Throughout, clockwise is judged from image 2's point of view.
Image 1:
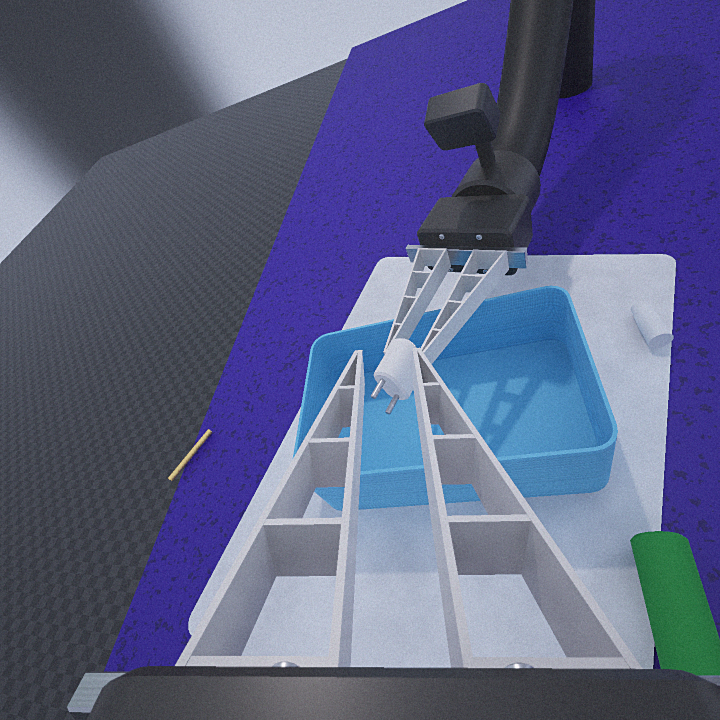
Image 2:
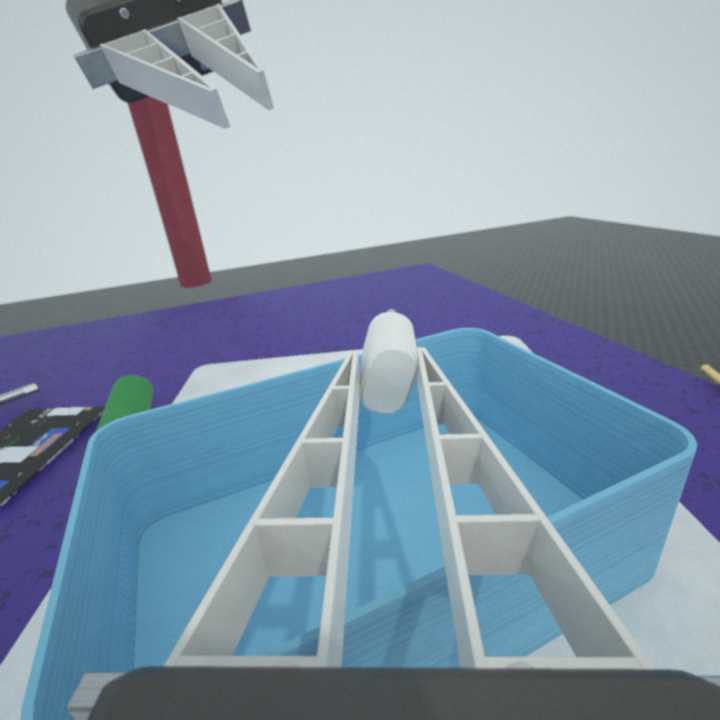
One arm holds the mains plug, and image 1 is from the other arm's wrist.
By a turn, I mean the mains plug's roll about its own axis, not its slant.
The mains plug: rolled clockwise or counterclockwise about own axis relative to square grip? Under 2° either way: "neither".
Clockwise
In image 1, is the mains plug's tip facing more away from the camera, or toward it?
Toward
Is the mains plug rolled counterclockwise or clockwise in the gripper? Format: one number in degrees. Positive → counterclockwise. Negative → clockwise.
-17
